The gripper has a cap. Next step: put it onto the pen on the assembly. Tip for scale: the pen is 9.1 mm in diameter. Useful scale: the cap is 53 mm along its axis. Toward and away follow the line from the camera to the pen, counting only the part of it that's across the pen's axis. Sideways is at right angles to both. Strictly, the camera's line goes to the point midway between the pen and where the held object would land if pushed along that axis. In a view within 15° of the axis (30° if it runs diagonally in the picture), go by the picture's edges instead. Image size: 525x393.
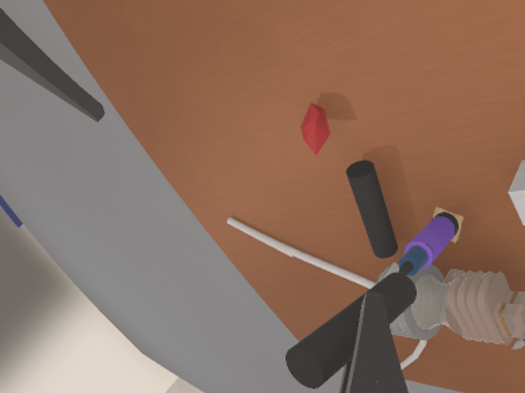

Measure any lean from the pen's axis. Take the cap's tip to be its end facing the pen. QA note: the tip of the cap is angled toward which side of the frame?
Right
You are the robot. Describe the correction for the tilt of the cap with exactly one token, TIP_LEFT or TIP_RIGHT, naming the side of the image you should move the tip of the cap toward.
TIP_LEFT
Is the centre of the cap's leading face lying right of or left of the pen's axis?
Right
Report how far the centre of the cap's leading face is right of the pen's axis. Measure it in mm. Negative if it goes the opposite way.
3
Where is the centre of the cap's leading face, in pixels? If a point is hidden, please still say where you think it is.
[400, 289]
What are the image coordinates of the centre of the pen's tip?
[401, 273]
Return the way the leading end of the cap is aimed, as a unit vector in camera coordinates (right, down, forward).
[0.58, -0.28, 0.77]
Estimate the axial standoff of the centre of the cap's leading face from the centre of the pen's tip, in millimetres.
9
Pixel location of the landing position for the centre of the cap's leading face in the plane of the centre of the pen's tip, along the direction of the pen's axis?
[409, 278]
